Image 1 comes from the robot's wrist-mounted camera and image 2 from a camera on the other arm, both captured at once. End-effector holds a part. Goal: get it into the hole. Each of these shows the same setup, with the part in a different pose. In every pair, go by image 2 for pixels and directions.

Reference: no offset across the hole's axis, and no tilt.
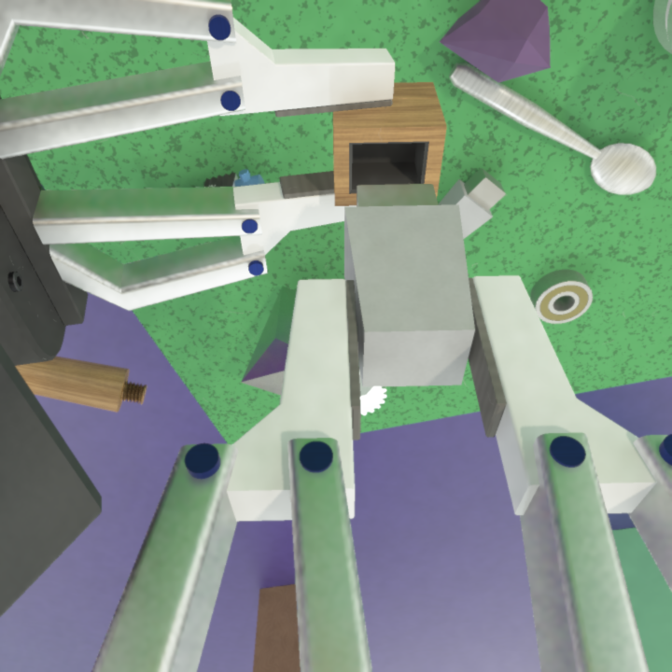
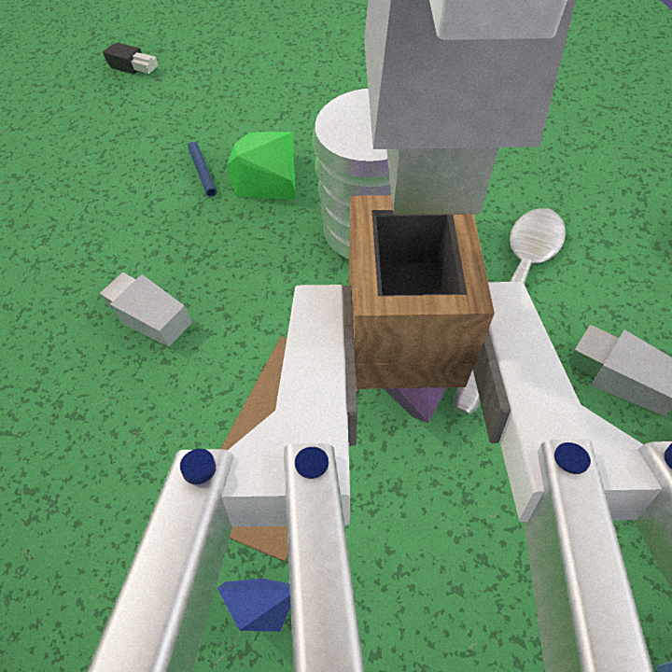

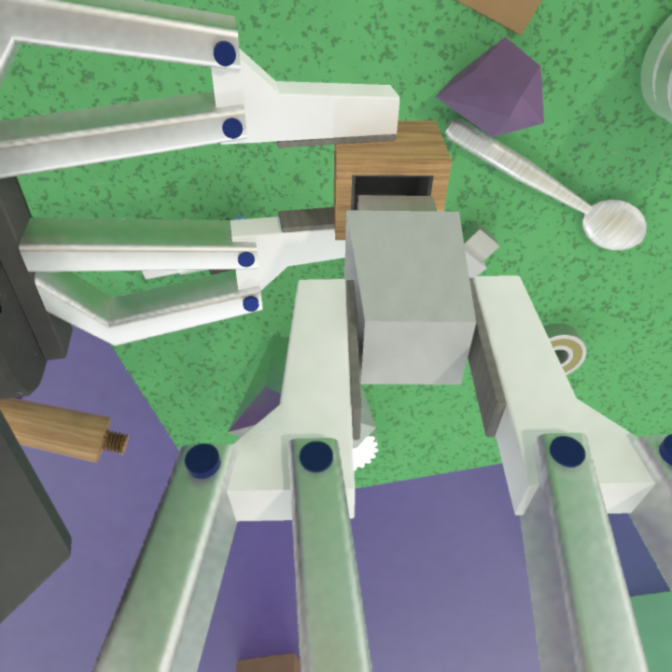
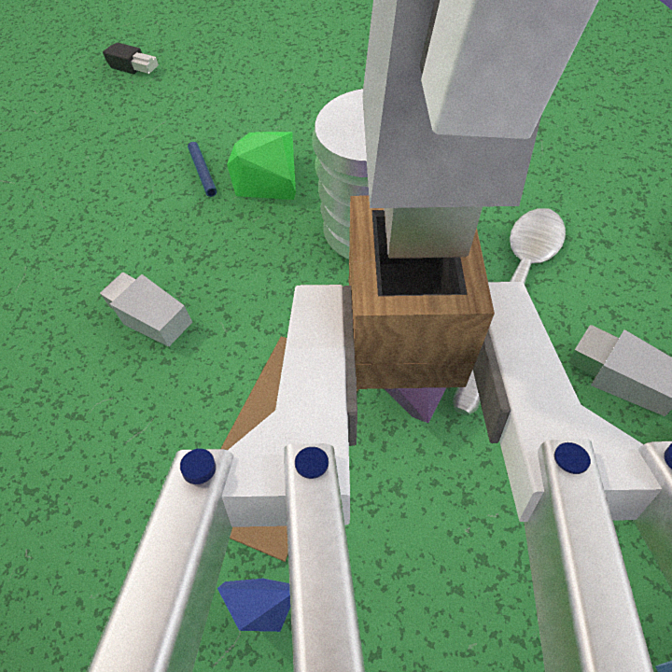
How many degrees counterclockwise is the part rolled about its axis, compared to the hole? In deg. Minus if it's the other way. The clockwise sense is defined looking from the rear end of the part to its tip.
0

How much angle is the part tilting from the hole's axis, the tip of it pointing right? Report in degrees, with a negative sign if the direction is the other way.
0

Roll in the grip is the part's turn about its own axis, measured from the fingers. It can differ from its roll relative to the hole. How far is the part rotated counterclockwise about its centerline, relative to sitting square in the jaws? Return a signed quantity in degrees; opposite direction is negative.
-2

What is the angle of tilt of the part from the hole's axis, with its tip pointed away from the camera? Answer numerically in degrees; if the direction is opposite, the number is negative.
1
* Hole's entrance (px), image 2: (416, 250)
